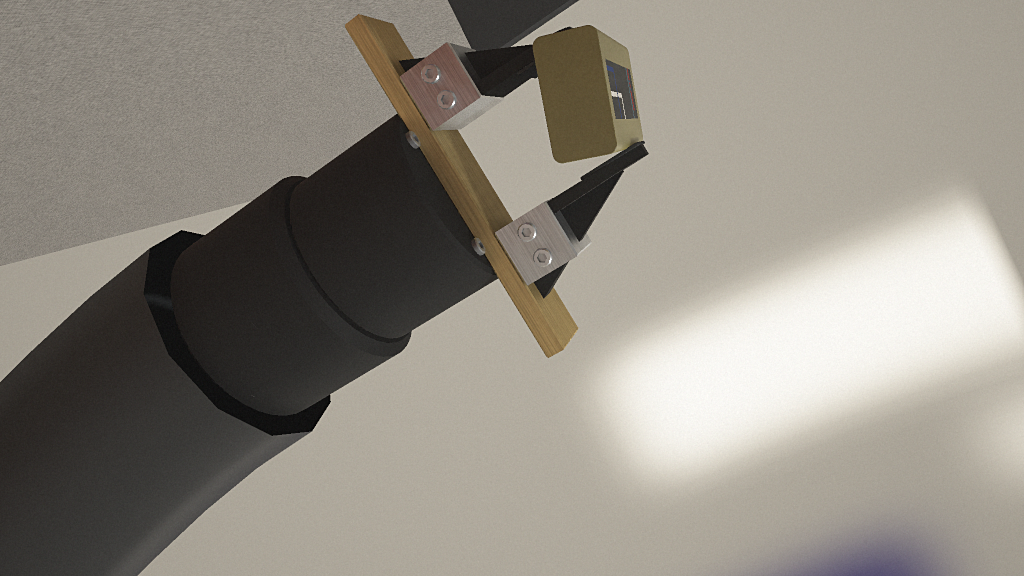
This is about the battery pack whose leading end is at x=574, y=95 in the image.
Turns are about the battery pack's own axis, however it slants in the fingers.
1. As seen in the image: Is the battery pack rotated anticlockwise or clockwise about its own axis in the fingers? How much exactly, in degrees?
clockwise, 21°

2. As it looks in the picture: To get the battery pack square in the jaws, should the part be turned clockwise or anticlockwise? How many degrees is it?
anticlockwise, 21°

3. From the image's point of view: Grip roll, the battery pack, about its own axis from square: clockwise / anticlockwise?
clockwise
